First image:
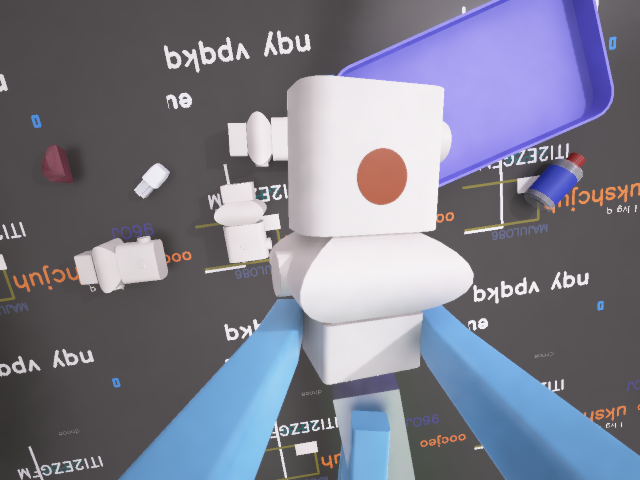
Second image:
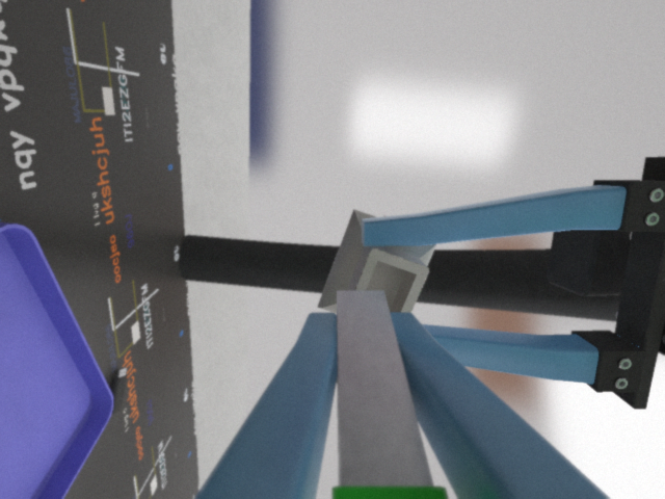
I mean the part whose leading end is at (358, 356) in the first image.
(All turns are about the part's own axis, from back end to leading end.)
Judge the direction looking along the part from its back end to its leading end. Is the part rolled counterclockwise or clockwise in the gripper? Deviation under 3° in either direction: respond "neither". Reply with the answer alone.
Counterclockwise
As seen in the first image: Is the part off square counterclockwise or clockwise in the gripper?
Counterclockwise
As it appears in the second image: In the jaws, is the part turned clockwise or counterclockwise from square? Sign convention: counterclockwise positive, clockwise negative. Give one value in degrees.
-20
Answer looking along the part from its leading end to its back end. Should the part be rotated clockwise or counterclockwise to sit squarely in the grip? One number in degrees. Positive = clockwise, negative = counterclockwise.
-20
